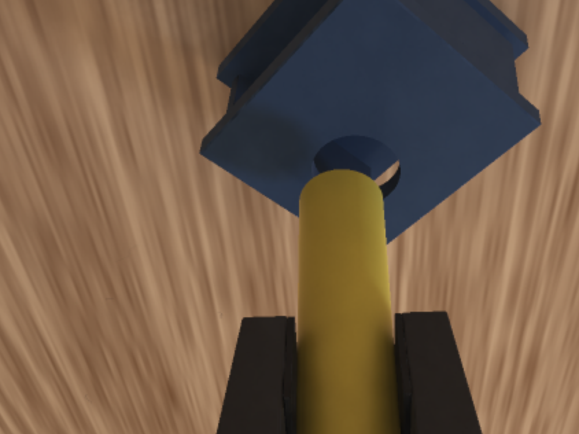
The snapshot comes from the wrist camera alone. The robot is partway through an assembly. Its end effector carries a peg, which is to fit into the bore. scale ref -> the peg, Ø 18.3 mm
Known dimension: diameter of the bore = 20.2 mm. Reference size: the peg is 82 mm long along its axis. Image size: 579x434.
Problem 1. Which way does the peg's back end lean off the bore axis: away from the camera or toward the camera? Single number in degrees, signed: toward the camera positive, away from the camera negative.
0
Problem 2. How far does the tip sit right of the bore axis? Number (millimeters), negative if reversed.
-2.9
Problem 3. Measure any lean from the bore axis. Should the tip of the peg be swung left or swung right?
It should be swung right.
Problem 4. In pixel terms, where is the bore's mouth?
(355, 172)
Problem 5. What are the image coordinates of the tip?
(341, 202)
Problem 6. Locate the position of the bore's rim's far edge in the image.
(353, 205)
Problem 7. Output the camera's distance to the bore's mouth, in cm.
19.9 cm
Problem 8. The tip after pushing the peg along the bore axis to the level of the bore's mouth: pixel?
(343, 169)
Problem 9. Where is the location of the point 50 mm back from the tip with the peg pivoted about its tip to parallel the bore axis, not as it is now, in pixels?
(329, 388)
